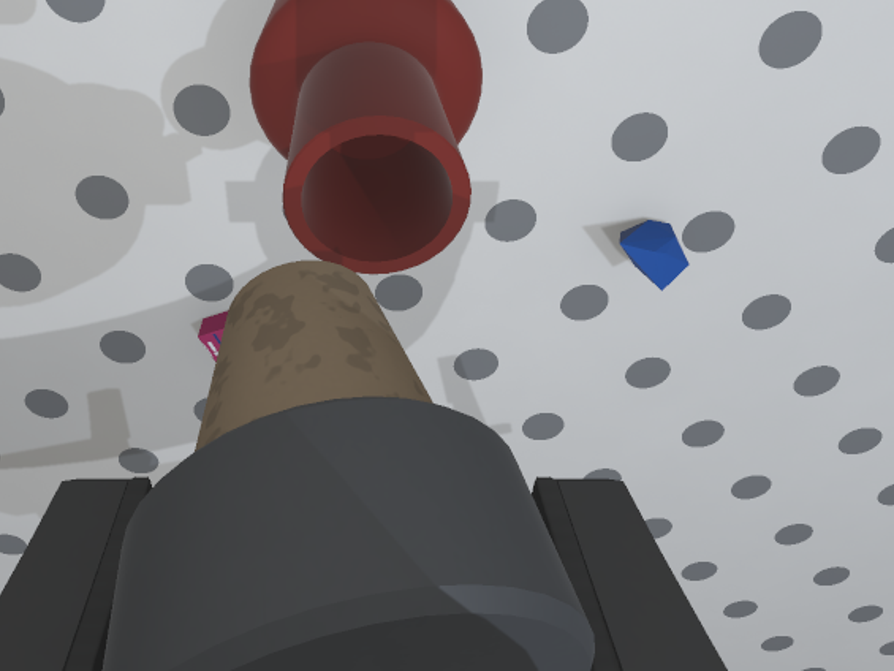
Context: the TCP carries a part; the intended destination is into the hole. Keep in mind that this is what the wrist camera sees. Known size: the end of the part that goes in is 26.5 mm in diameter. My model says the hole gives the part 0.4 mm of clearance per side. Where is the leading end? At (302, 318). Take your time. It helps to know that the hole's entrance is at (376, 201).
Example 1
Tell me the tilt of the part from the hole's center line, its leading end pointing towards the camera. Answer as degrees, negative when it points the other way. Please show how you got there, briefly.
If it were straight, the part would be seen about 45° from end-on
It's seen about 47° from end-on
Its back end leans 47 - 45 = 2° further from the camera, so its leading end points nearer to the camera
So: 2
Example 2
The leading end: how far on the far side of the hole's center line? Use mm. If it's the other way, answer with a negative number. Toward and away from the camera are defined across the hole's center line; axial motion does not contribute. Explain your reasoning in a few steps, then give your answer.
Leading end at (302, 318), hole at (376, 201)
Gap along the axis ≈ 28.1 mm
Pushed straight in, it lands at (312, 200)
Its miss has a component of 2.0 px nearer to the camera
Scale that way ≈ 4.66 px/mm
Offset = 2.0 / 4.66 = 0.4 mm
So: -0.4
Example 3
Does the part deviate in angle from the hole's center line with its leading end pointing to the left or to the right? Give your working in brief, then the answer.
Leading end at (302, 318)
30 mm back along its center line: (338, 578)
If it were straight, that would be at (279, 579)
The difference has a component of 57.7 px to the right
At about 11.49 px/mm, that's 57.7 / 11.49 = 5.0 mm
Its back end leans asin(5.0 / 30) = 10° that way, so its leading end points to the left
So: left
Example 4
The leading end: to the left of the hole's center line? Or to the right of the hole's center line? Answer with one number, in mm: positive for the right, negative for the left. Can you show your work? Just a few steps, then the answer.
Leading end at (302, 318), hole at (376, 201)
Gap along the axis ≈ 28.1 mm
Pushed straight in, it lands at (312, 200)
Its miss has a component of 64.4 px to the left
Scale that way ≈ 5.57 px/mm
Offset = 64.4 / 5.57 = 11.6 mm
So: -11.6
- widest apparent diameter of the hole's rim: 151 px
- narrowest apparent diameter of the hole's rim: 126 px
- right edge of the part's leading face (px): (374, 308)
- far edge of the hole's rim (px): (375, 261)
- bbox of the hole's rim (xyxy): [301, 135, 452, 261]
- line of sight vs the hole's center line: 34°
